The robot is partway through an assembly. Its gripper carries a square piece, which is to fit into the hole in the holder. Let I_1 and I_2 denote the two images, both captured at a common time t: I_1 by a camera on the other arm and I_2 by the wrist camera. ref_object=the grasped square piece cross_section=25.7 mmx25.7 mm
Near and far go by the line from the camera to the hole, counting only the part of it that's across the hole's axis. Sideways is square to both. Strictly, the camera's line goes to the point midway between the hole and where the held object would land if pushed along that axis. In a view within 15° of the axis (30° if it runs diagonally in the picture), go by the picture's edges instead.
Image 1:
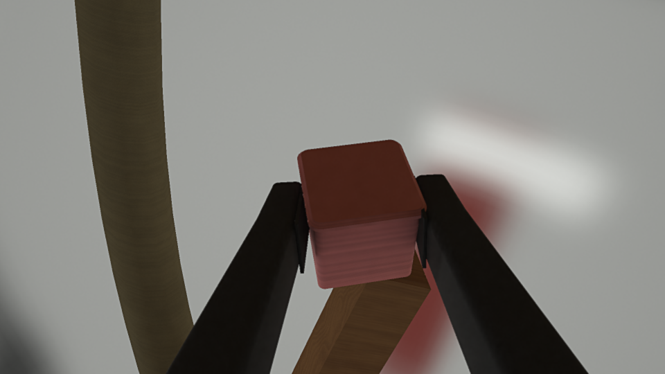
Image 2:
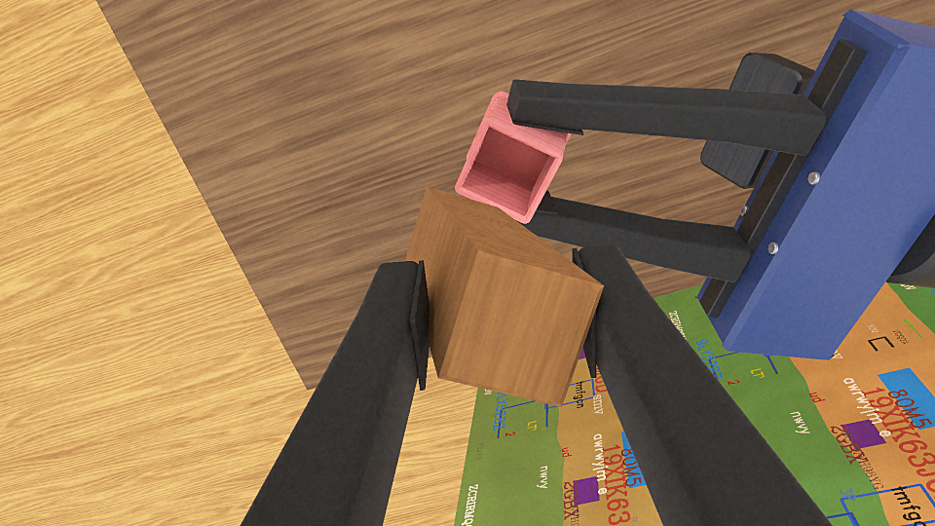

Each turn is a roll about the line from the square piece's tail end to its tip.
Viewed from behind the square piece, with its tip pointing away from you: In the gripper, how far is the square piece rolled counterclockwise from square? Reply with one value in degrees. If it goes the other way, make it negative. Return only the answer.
-22

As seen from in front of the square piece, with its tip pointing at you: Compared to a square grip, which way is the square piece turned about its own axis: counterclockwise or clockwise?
Counterclockwise

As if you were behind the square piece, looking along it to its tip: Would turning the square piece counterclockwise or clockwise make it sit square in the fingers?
Counterclockwise

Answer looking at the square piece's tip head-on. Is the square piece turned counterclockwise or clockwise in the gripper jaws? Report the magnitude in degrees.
22° counterclockwise

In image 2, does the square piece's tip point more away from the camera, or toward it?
Away
